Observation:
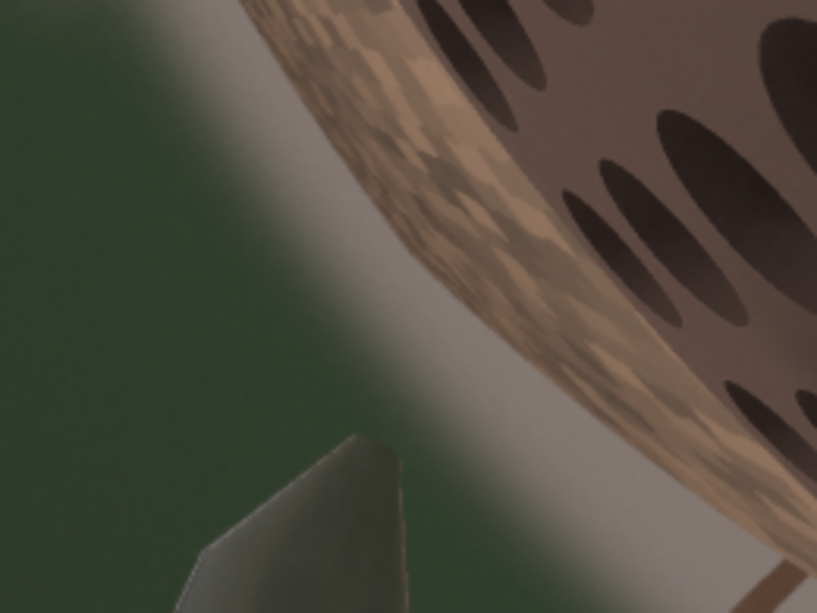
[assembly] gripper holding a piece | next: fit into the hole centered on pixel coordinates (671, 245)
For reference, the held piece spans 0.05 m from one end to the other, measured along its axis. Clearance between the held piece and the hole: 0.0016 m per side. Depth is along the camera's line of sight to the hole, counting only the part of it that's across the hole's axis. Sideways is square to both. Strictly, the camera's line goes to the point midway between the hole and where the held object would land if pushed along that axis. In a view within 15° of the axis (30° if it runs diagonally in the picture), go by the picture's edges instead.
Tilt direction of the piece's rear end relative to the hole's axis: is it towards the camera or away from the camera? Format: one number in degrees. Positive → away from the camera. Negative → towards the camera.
-25
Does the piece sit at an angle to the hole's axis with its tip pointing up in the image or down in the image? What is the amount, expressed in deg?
23° up
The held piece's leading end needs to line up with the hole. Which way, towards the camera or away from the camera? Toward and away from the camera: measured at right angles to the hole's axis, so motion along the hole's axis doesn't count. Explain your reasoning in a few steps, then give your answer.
Tip at (375, 450), hole at (671, 245)
Gap along the axis ≈ 34.5 mm
Pushed straight in, it lands at (669, 209)
Its miss has a component of 21.8 px towards the camera
Scale that way ≈ 2.18 px/mm
Offset = 21.8 / 2.18 = 10.0 mm
Final answer: away
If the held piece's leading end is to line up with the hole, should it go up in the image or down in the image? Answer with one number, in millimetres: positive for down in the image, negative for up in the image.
2.6
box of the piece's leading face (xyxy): [351, 434, 400, 465]
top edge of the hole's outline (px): (599, 160)
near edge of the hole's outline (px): (689, 231)
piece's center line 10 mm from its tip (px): (332, 550)
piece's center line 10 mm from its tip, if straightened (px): (290, 518)
